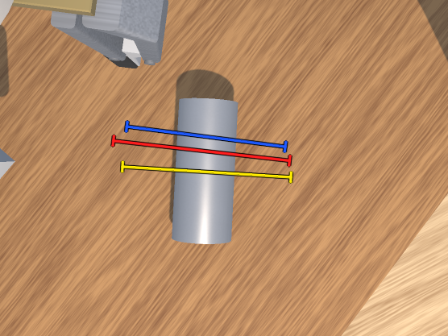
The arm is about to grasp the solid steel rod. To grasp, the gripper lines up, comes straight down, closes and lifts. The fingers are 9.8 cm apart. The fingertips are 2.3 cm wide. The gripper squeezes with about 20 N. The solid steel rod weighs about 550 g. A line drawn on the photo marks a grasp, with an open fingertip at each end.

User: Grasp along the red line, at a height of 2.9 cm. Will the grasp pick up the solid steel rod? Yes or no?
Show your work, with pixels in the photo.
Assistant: Open fingertips: (113, 140) and (289, 160)
Way in: clear.
The fingers overlap it by 0.5 cm from their tips.
They meet a corner or a slope.
That's too steep for friction to hold.
Answer: No
